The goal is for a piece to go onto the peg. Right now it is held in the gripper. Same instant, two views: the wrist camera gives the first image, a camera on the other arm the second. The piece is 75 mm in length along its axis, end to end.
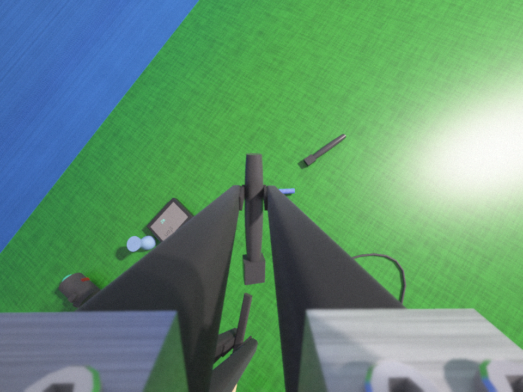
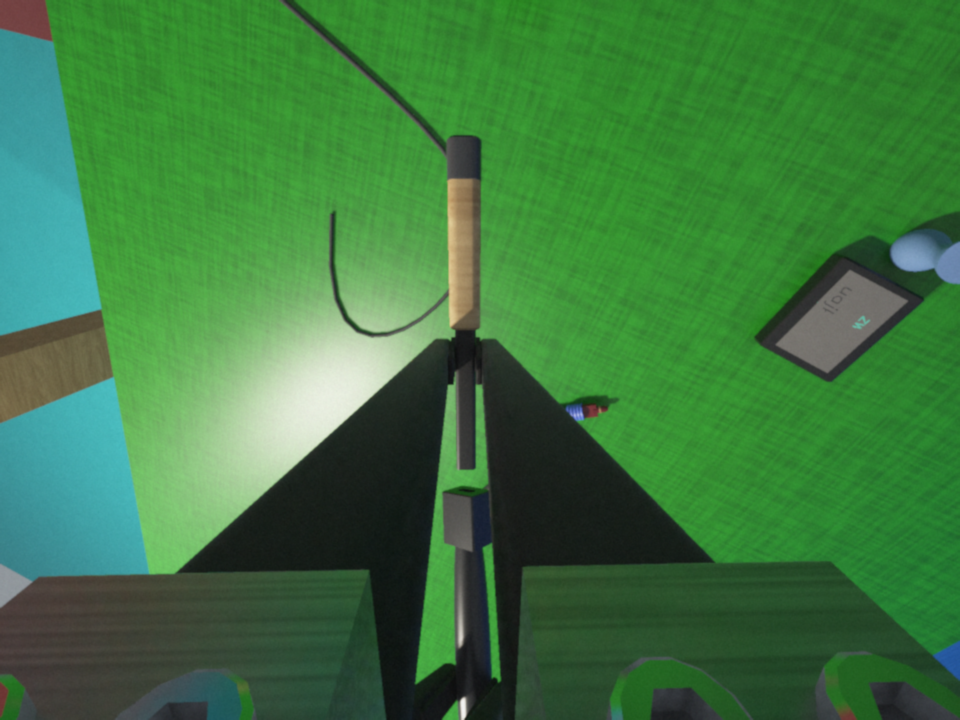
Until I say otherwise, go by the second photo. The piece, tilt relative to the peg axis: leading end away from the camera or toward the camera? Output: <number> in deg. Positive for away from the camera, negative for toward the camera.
18
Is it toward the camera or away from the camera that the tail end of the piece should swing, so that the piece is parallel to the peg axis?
away
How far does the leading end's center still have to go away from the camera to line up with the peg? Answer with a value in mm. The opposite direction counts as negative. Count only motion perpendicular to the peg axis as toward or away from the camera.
-3.0
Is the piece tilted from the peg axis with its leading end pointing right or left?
left
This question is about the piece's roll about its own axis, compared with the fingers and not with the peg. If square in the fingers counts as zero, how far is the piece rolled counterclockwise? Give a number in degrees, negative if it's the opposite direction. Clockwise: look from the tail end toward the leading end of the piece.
11
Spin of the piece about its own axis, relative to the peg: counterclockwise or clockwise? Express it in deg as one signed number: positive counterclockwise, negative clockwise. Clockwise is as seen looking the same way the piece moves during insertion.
42
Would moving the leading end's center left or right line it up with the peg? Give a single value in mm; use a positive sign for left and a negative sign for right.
0.1
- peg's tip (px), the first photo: [248, 294]
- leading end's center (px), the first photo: [253, 278]
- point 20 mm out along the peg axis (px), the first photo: [254, 262]
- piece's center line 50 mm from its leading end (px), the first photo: [253, 201]
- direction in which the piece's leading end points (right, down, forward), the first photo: [-0.02, 0.95, 0.31]
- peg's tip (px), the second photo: [466, 467]
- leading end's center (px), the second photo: [466, 490]
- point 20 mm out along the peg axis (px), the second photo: [466, 529]
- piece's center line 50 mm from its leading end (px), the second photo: [473, 670]
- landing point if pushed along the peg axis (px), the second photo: [466, 463]
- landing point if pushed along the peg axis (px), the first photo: [250, 292]
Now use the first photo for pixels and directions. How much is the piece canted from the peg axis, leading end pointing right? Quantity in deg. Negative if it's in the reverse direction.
9
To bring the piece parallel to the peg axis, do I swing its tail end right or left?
right
